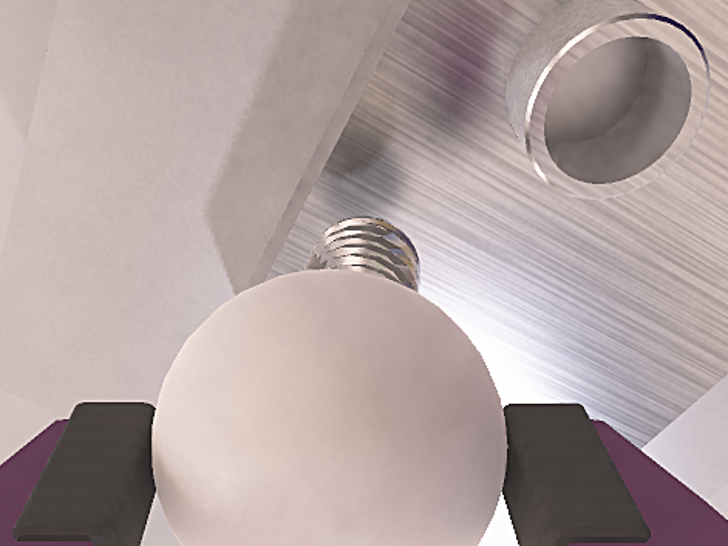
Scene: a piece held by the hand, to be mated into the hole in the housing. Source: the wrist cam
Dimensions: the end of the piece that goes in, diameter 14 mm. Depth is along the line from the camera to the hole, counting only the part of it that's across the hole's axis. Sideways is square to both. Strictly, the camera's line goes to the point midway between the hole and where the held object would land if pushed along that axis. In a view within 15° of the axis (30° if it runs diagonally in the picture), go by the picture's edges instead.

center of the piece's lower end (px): (365, 266)
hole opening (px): (616, 115)
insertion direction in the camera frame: [0.05, -0.64, 0.77]
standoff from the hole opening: 1 mm
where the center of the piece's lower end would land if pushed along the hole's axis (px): (365, 263)
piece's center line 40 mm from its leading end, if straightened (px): (368, 509)
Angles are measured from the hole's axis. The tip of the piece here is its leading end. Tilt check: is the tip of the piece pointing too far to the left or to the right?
right
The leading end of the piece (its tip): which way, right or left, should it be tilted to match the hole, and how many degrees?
Left, 6°
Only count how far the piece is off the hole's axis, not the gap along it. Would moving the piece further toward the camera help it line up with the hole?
Yes
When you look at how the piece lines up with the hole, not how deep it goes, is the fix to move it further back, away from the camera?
No
